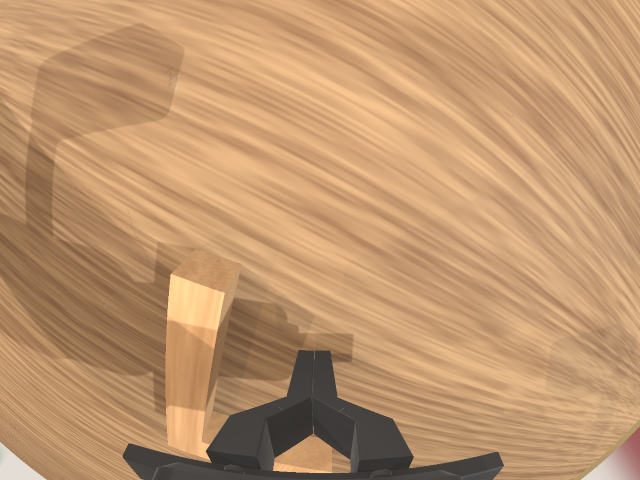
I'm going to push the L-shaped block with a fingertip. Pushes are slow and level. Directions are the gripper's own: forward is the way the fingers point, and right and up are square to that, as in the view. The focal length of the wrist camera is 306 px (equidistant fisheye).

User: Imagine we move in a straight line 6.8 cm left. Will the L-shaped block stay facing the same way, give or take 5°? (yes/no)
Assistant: no
